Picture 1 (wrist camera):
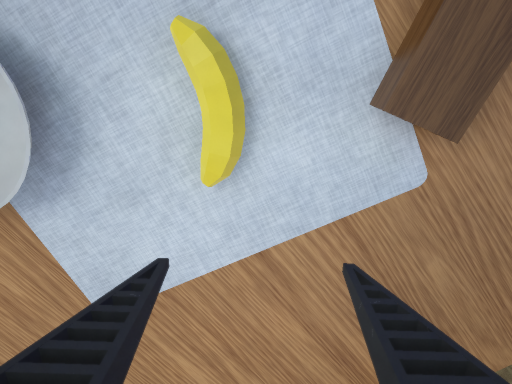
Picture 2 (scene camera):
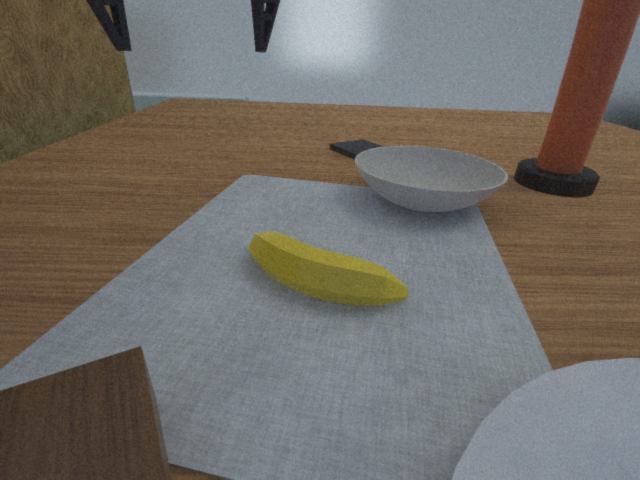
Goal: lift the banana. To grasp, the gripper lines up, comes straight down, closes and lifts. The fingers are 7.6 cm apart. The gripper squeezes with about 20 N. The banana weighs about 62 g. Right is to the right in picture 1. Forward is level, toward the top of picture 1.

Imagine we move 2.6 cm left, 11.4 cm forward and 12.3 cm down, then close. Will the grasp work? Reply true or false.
false

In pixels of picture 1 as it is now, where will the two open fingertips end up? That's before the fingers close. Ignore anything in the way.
(160, 8) and (276, 11)

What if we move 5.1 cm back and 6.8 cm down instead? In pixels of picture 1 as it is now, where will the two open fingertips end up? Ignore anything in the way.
(201, 270) and (313, 273)

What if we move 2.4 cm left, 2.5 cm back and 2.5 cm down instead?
(140, 275) and (282, 279)

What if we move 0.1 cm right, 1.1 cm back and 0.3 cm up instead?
(172, 286) and (344, 291)

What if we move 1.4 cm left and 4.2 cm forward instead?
(124, 171) and (317, 176)

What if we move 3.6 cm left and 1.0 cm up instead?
(74, 275) and (259, 280)

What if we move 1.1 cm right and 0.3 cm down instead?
(196, 258) and (366, 263)

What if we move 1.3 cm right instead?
(199, 262) and (373, 267)
